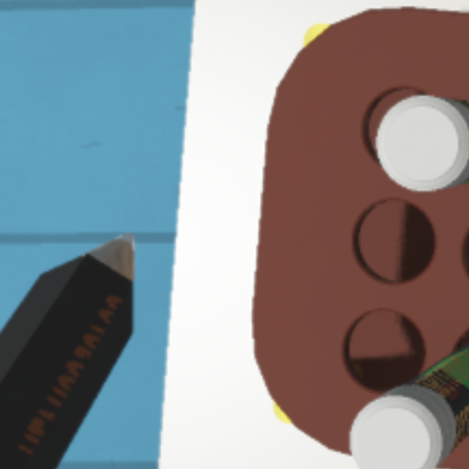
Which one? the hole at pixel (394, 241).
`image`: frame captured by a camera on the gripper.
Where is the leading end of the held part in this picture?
[129, 237]
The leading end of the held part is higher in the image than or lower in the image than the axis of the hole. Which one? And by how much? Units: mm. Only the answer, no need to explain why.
4 mm higher
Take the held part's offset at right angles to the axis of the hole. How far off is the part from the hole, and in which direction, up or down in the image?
4 mm up
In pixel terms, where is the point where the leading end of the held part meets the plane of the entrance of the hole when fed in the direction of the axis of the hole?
[324, 206]
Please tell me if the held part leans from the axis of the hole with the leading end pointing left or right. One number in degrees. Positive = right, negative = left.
-3
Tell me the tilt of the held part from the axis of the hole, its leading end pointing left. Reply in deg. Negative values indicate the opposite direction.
3
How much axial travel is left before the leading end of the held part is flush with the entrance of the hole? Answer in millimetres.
Can't tell exactly when looking along the axis: roughly 72 to 101 mm. A look from the side would help.
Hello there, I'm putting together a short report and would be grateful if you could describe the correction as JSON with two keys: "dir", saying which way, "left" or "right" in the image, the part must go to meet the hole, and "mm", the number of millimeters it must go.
{"dir": "right", "mm": 9}
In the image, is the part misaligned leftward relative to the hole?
Yes
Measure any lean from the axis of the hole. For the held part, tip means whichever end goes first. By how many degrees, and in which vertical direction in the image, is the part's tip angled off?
18° up
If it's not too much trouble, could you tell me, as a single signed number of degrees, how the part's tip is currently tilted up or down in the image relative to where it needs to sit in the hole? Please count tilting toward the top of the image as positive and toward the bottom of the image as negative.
+18°
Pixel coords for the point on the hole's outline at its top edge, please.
[393, 200]
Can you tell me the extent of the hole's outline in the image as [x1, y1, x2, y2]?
[353, 200, 435, 282]
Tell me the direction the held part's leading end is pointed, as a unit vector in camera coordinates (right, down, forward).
[0.03, -0.42, 0.91]
